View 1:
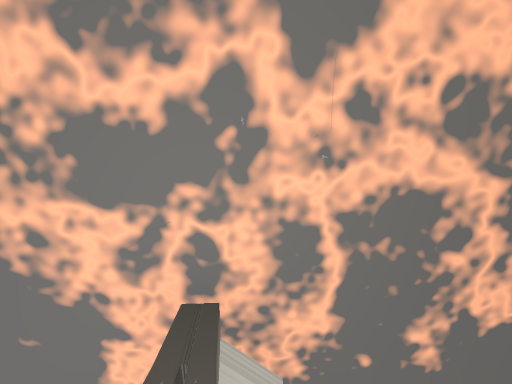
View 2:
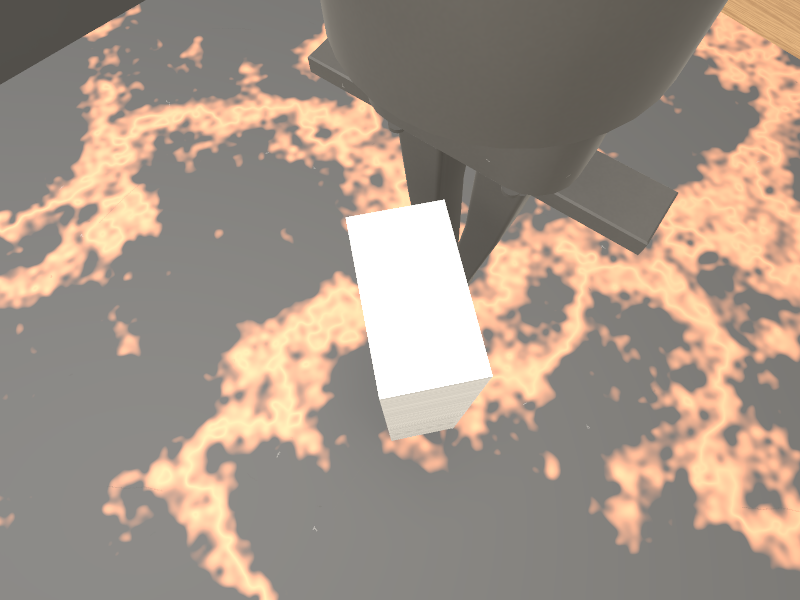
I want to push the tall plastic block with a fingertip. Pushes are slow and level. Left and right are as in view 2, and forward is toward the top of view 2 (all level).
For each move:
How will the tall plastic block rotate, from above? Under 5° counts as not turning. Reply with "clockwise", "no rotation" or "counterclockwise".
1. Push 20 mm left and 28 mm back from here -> counterclockwise
